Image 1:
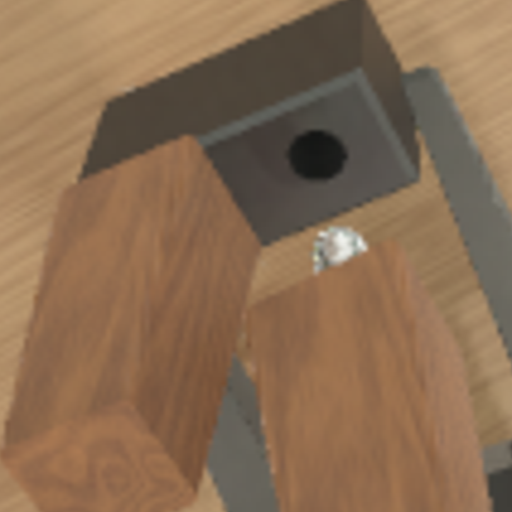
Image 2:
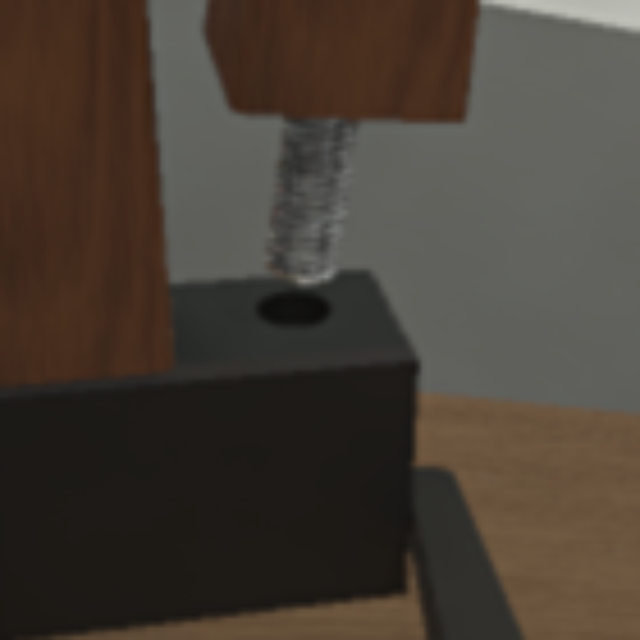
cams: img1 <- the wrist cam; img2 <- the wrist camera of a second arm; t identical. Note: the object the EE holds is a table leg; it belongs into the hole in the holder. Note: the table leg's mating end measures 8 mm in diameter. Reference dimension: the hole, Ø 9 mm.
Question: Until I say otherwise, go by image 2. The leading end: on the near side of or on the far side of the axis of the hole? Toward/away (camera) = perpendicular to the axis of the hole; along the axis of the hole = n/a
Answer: Near side
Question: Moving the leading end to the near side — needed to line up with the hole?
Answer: No
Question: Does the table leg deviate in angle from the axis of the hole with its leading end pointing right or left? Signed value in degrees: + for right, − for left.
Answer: -6
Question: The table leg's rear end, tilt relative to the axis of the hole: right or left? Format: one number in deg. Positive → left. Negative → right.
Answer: -6
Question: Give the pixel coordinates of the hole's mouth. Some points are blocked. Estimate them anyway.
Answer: [293, 309]
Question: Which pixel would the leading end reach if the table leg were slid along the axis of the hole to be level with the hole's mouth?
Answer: [298, 355]
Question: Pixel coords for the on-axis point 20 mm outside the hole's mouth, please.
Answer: [296, 150]
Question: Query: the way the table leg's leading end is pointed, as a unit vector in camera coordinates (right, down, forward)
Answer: [-0.13, 0.92, 0.38]
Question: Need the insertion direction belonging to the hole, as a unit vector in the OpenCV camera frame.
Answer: [-0.02, 0.94, 0.34]
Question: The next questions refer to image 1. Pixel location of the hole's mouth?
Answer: [317, 156]
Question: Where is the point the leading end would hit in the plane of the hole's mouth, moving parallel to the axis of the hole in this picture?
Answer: [339, 212]
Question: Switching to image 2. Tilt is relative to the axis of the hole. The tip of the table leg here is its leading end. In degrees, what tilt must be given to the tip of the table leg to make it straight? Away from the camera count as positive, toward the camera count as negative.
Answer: -3°
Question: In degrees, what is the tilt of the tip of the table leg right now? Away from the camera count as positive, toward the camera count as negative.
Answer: +3°
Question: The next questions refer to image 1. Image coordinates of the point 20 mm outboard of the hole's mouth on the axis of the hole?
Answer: [313, 221]
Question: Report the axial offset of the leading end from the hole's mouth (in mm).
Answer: 10.9
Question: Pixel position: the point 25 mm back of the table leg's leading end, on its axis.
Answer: [356, 345]
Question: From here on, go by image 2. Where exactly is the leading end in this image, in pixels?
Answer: [300, 266]
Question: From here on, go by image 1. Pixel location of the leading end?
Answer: [338, 248]
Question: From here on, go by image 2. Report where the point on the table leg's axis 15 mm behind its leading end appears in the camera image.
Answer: [318, 139]
